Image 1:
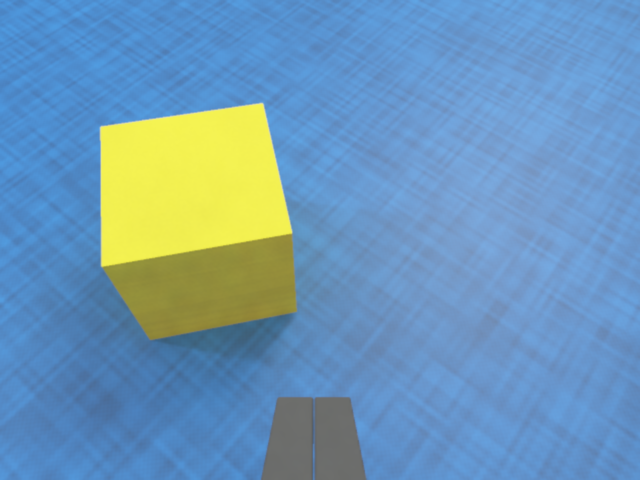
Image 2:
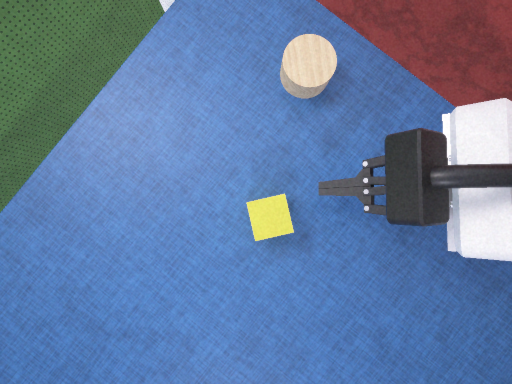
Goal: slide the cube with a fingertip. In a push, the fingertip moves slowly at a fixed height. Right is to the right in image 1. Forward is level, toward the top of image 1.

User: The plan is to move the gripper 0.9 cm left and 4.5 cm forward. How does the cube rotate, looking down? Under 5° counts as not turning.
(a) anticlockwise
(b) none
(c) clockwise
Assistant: a
